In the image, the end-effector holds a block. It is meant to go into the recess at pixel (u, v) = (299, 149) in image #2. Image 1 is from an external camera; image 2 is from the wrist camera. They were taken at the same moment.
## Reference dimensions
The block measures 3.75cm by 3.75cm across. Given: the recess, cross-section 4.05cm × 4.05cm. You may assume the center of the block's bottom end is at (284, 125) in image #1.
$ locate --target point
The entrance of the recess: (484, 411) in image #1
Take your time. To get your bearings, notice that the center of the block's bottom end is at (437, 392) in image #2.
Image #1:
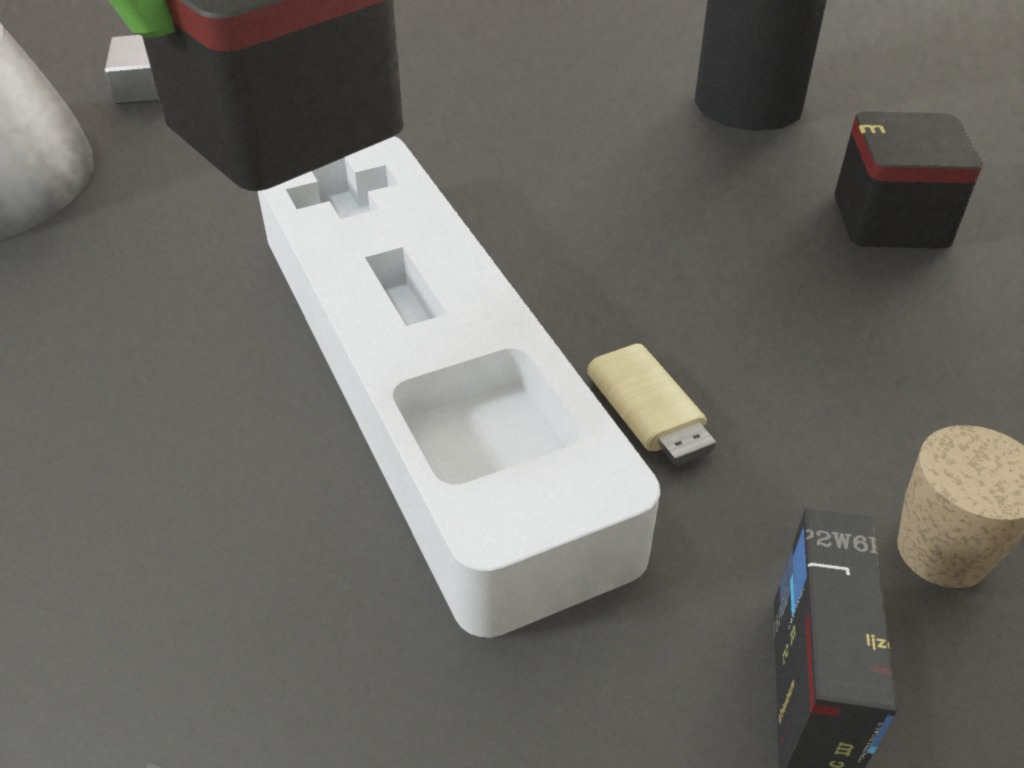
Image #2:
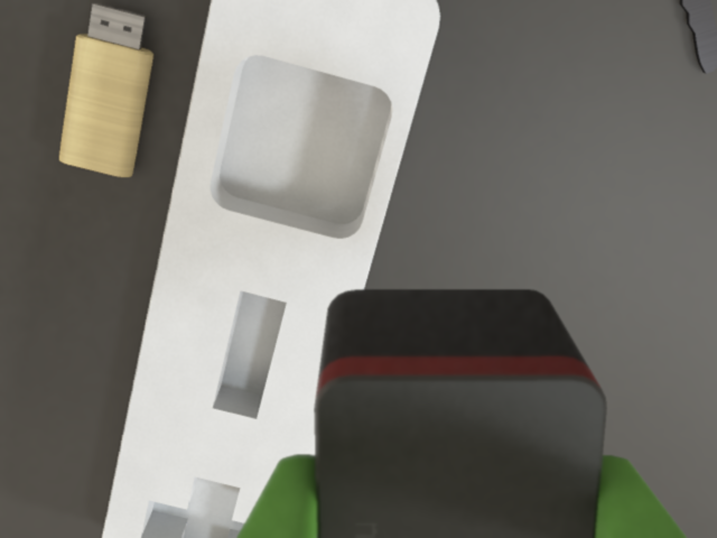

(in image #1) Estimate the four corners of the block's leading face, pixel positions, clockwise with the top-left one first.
(161, 119), (311, 65), (409, 130), (251, 196)
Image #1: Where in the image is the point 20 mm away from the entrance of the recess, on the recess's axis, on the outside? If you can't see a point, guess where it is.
(483, 355)
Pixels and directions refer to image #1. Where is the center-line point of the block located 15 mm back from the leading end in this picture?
(272, 56)
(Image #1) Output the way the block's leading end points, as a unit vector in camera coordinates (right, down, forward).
[0.00, 0.71, 0.70]
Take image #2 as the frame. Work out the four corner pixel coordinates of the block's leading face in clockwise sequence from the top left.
(329, 291), (551, 291), (538, 485), (332, 485)
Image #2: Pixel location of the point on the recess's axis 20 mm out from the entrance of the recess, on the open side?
(292, 165)
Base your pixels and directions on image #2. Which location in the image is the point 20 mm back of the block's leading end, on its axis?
(448, 451)
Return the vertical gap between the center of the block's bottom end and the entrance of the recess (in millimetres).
83
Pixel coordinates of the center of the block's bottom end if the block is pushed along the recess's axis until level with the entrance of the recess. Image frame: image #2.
(416, 249)
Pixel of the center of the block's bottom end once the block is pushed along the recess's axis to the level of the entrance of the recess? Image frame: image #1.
(333, 409)
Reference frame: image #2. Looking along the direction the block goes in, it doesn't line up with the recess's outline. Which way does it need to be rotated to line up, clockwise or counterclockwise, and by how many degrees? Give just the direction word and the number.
clockwise 15
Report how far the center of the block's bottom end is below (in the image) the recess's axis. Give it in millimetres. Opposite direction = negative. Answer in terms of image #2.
26
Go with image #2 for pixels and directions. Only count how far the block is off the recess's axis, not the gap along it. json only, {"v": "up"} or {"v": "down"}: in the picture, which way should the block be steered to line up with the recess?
{"v": "up"}
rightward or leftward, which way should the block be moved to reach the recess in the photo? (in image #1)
rightward
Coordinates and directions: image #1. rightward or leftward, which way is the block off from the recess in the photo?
leftward
